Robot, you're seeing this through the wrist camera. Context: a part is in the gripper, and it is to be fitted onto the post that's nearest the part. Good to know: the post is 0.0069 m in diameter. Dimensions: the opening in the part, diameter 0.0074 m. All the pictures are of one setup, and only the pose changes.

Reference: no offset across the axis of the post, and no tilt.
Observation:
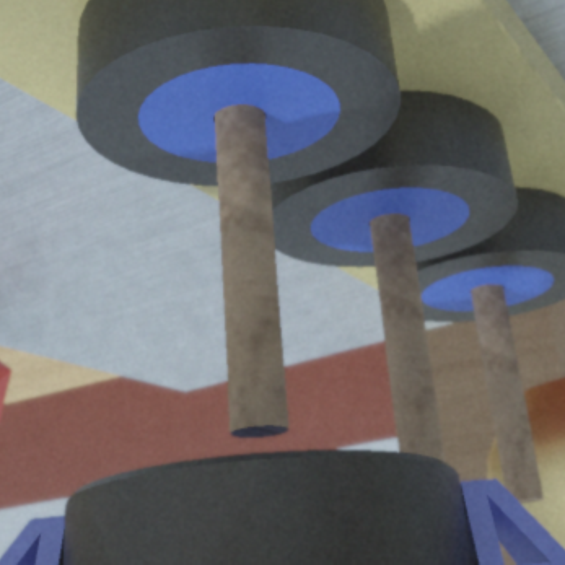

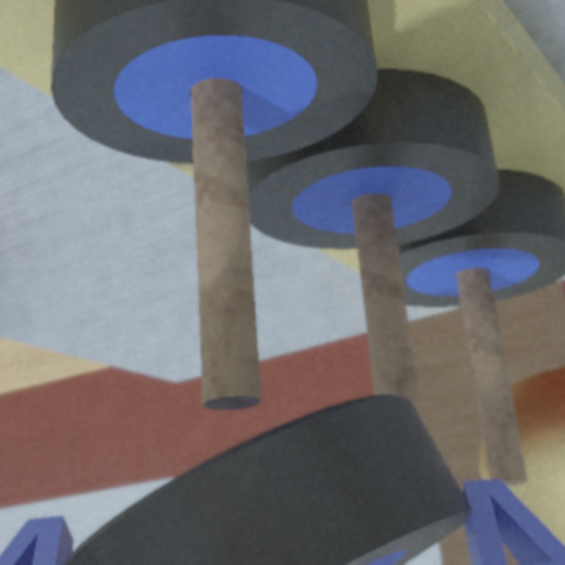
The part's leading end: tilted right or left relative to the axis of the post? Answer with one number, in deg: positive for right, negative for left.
-21.8

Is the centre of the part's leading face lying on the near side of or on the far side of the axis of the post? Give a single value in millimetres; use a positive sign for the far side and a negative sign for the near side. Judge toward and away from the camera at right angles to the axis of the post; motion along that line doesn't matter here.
+2.4

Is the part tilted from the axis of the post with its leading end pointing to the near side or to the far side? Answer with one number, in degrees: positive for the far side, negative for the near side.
+3.1
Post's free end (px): (232, 403)
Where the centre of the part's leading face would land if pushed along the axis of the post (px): (235, 407)
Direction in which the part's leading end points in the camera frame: [-0.44, -0.77, 0.46]
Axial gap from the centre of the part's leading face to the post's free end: 9.4 mm

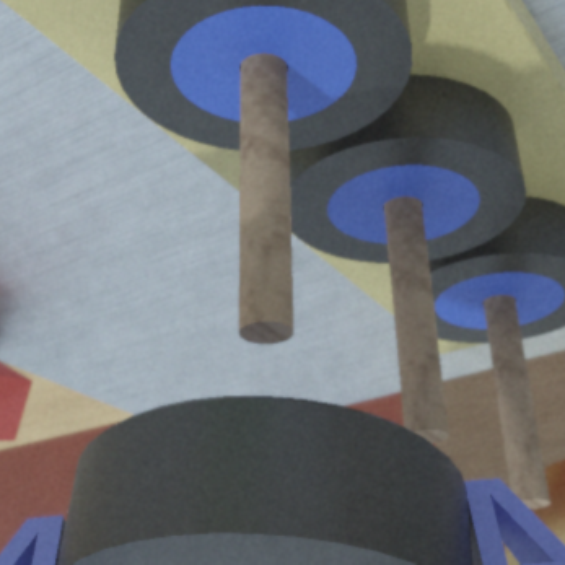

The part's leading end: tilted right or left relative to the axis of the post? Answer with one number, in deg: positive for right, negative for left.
+3.8

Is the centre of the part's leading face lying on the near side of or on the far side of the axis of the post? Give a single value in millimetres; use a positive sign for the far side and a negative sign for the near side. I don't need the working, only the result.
+1.2

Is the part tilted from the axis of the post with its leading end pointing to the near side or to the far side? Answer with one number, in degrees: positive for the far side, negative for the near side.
+8.1
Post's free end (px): (266, 333)
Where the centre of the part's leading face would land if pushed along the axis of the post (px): (268, 337)
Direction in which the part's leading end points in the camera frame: [0.05, -0.72, 0.69]
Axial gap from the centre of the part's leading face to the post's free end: 18.4 mm

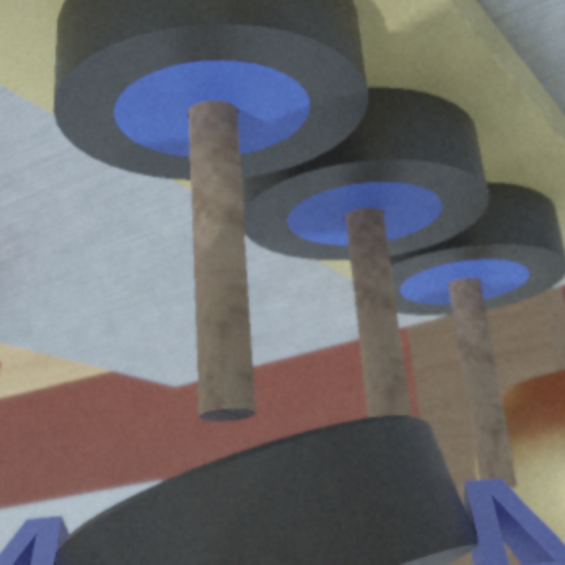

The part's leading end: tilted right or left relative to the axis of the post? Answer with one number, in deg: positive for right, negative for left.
-14.2

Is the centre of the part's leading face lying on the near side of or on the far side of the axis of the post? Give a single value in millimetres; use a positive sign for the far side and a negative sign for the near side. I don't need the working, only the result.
-3.5

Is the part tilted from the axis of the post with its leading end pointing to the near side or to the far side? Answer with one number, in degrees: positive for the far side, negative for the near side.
+1.4
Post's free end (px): (227, 415)
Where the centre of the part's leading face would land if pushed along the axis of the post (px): (243, 407)
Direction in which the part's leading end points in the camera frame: [-0.32, -0.82, 0.47]
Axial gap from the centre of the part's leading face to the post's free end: 9.3 mm

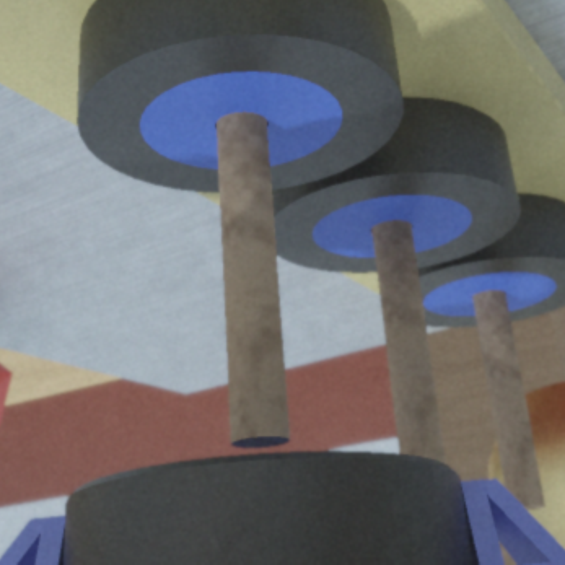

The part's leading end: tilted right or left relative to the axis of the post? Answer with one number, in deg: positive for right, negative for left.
+0.4

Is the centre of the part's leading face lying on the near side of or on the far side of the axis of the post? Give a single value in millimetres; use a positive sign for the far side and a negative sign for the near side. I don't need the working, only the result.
0.0

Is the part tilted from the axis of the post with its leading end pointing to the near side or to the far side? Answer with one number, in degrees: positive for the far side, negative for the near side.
-0.1
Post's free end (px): (260, 442)
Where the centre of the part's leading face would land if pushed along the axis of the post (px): (261, 442)
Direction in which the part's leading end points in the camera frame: [-0.06, -0.88, 0.47]
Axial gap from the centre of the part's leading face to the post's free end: 5.0 mm
